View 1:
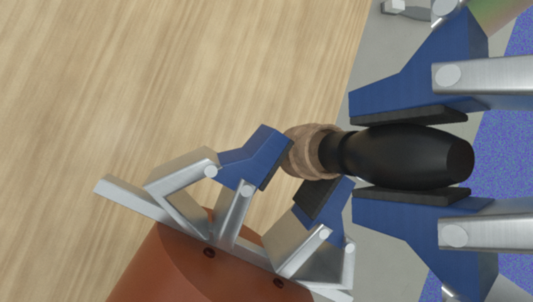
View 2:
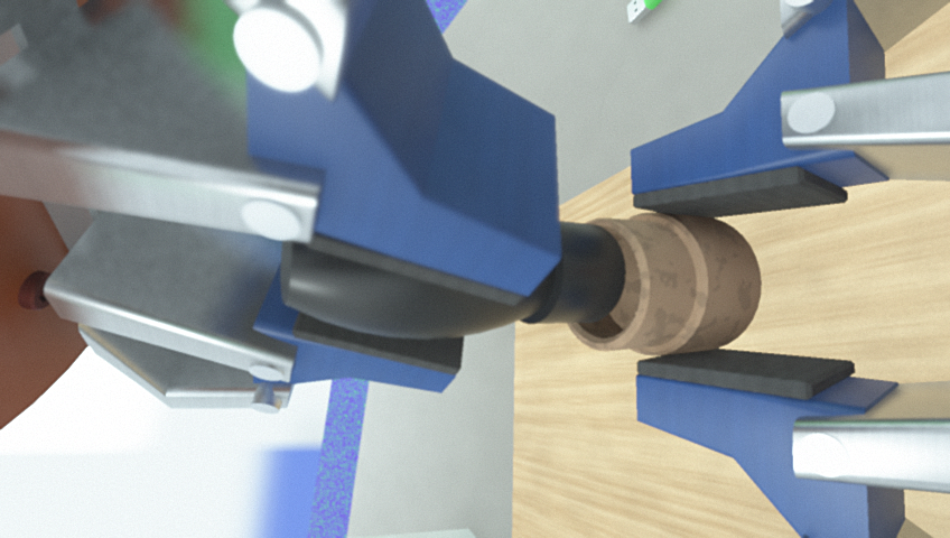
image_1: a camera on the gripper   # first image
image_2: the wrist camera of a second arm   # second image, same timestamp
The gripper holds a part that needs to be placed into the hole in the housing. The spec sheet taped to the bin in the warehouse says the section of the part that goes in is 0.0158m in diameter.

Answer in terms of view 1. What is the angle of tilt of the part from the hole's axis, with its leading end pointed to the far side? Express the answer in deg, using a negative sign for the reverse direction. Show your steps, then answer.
If it were straight, the part would be seen about 36° from end-on
It's seen about 36° from end-on
Its back end leans 36 - 36 = 0°
=> 0

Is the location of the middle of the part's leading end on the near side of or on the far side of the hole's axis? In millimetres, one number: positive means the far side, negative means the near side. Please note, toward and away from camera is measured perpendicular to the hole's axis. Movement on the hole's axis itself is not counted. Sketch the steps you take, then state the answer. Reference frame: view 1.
View 1: leading end at (334, 152), hole at (329, 151)
View 2: leading end at (590, 273), hole at (595, 284)
Let g be the gap along the axis, d the offset away from view 1's camera, and s the offset downward in view 1
s ≈ 0.3 mm
In view 1 it looks 1.8 mm out along the axis: 0.57 g + 0.82 d = 1.8
In view 2 it looks -1.8 mm across the axis (down is positive): -0.86 d - 0.51 s = -1.8
Solving: g = 0.4 mm, d = 1.9 mm
=> 1.9

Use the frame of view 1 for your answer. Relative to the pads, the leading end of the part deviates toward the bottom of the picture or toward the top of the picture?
up

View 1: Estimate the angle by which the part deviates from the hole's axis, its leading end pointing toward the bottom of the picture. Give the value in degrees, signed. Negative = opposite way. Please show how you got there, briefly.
Leading end at (334, 152)
30 mm back along its center line: (400, 156)
If it were straight, that would be at (400, 151)
The difference has a component of 5.2 px toward the bottom of the picture
At about 3.62 px/mm, that's 5.2 / 3.62 = 1.4 mm
Its back end leans asin(1.4 / 30) = 3° that way, so its leading end points toward the top of the picture
=> -3

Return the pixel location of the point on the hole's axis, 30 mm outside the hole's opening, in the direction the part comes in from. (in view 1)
(393, 150)

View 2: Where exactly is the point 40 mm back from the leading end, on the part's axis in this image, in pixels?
(337, 263)

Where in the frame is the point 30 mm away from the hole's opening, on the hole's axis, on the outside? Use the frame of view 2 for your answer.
(418, 286)

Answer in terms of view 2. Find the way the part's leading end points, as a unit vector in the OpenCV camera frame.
[0.87, 0.03, 0.48]

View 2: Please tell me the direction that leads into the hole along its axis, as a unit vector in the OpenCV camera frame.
[0.89, 0.01, 0.45]

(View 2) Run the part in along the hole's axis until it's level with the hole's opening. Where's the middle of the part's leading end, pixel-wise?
(592, 273)

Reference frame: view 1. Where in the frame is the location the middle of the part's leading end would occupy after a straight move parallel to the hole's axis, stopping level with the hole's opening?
(333, 152)
